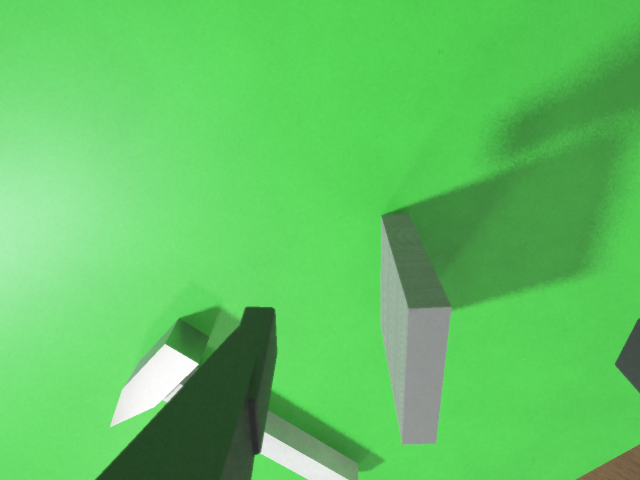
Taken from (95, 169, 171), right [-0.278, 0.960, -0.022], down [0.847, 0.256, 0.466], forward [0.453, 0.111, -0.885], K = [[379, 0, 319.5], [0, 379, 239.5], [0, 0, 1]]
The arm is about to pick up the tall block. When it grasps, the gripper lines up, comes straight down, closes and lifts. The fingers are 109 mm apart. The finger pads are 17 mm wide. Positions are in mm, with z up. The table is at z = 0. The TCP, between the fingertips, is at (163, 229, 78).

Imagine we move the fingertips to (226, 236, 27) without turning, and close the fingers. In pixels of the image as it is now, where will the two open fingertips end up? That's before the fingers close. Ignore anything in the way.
(275, 356) and (489, 363)

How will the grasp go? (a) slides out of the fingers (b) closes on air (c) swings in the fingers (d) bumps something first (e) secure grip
e

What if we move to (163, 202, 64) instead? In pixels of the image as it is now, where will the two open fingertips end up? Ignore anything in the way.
(206, 284) and (525, 293)

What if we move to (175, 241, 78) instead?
(302, 365) and (632, 375)

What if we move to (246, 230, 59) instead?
(243, 436) and (480, 443)

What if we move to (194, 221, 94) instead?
(223, 431) and (573, 442)
